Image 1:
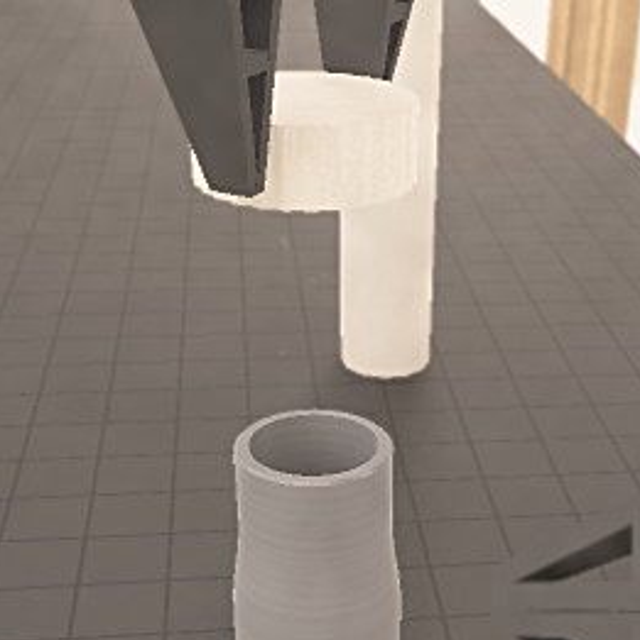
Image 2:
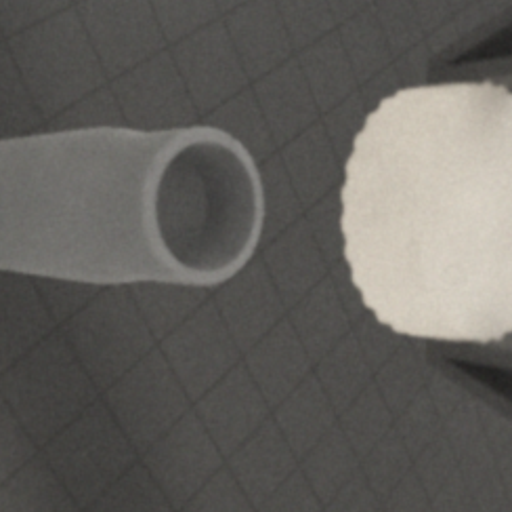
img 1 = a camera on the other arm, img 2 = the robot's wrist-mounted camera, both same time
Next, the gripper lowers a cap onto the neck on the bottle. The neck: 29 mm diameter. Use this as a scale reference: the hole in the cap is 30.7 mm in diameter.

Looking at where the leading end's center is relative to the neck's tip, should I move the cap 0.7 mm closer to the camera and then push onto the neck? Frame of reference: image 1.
Yes. It's already straight, so go ahead.
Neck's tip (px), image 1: x=313, y=443
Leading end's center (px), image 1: x=305, y=176
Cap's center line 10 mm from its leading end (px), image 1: x=304, y=111
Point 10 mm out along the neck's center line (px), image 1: x=312, y=394
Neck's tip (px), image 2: x=207, y=206
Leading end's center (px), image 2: x=422, y=211
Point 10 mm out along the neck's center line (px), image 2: x=244, y=206
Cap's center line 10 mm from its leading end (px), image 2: x=481, y=212
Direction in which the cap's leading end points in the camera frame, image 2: [-0.77, 0.00, 0.64]
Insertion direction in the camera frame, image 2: [-0.77, 0.00, 0.64]
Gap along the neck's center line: 48.0 mm
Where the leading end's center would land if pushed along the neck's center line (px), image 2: x=210, y=209
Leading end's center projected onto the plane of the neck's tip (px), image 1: x=312, y=442
